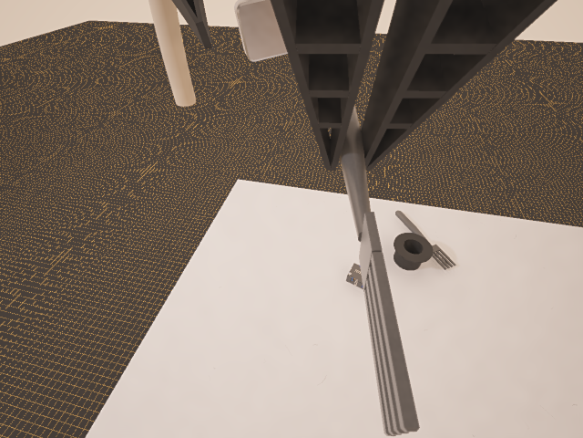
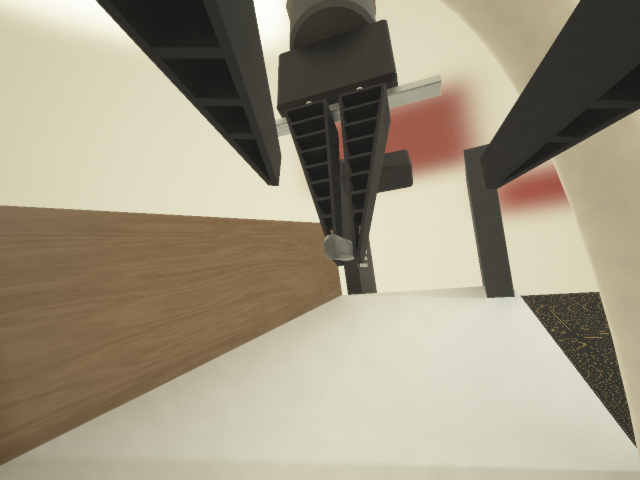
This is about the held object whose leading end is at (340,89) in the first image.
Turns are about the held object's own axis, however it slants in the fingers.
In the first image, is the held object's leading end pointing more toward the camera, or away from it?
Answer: Away
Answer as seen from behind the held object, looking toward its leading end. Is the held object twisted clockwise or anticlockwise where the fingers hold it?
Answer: Anticlockwise
